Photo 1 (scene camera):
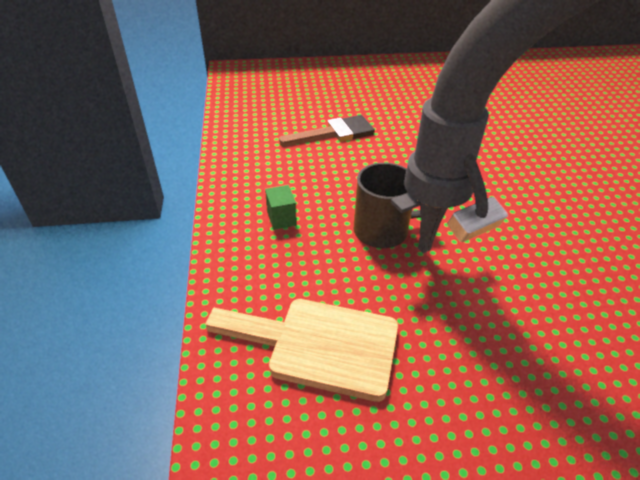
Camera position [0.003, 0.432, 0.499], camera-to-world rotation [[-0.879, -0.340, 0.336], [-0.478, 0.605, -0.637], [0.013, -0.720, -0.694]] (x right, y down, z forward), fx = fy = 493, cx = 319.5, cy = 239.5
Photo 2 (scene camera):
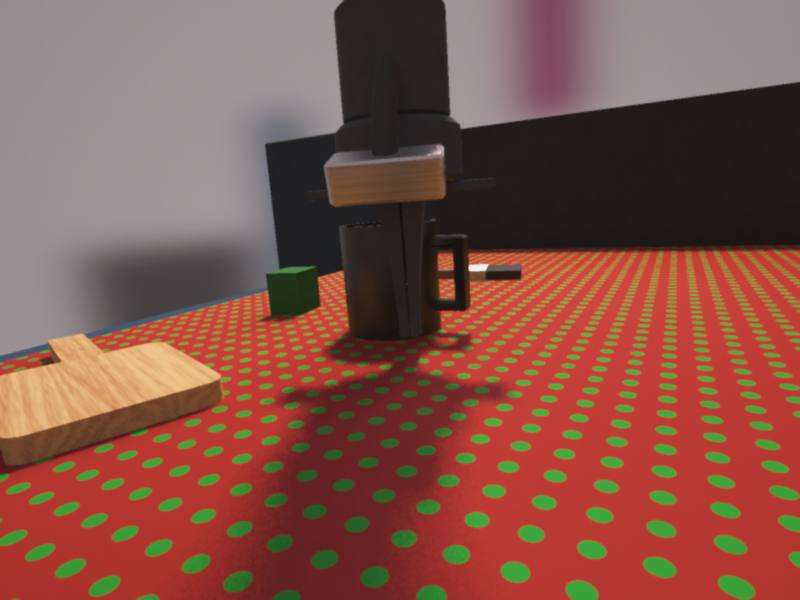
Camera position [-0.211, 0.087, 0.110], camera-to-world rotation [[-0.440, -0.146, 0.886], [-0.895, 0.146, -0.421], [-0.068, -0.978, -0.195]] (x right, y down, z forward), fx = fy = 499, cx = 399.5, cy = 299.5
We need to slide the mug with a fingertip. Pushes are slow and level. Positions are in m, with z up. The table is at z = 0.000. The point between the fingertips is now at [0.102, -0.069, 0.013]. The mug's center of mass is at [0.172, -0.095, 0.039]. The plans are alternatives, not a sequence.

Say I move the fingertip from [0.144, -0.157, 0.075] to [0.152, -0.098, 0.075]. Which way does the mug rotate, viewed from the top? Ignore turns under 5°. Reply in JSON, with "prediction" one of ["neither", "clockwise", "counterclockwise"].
{"prediction": "clockwise"}

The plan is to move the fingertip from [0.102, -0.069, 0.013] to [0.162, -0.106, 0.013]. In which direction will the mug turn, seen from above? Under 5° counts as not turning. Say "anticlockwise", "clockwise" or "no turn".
anticlockwise

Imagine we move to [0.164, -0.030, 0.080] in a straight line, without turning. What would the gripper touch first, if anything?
Nothing

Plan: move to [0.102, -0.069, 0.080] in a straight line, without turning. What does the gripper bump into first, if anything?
Nothing

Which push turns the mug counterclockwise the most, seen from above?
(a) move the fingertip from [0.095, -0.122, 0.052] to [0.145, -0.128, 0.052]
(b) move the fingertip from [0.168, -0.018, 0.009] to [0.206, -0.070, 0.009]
(a)

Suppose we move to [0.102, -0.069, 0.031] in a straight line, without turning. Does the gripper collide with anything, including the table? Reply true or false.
false
